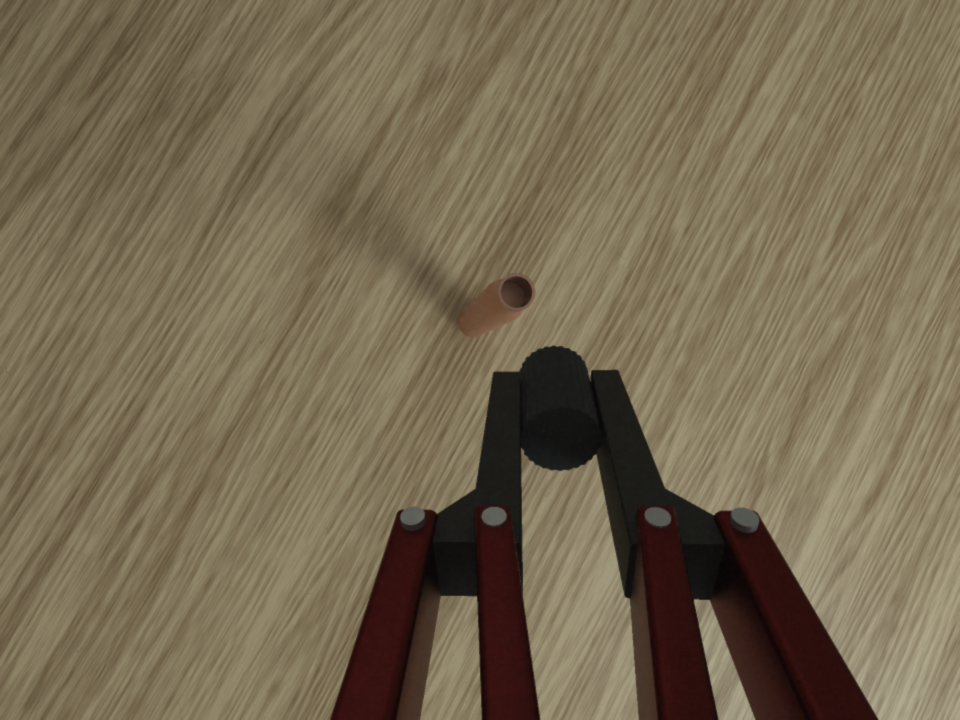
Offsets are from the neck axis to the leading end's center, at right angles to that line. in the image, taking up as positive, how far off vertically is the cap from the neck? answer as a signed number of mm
-25 mm

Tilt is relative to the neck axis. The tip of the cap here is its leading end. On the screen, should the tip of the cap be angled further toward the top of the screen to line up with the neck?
No

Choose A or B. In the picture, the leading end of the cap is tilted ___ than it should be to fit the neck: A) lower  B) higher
B

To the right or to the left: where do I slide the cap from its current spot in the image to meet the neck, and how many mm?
To the left, 9 mm

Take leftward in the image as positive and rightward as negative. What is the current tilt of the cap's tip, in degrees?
-10.4°

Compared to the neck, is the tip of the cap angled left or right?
Right.
